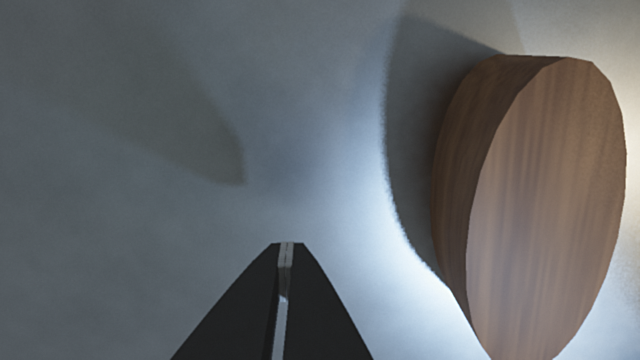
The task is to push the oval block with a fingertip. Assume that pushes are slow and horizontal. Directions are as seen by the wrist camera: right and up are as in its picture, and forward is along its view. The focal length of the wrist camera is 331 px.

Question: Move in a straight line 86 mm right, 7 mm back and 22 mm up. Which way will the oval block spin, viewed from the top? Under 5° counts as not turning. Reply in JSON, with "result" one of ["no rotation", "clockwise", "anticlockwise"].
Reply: {"result": "clockwise"}

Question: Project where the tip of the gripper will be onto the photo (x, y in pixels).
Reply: (509, 205)

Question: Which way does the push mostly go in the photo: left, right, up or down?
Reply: right

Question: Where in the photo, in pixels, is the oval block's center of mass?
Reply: (510, 220)

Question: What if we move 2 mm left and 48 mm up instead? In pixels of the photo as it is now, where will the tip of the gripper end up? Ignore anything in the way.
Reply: (283, 141)
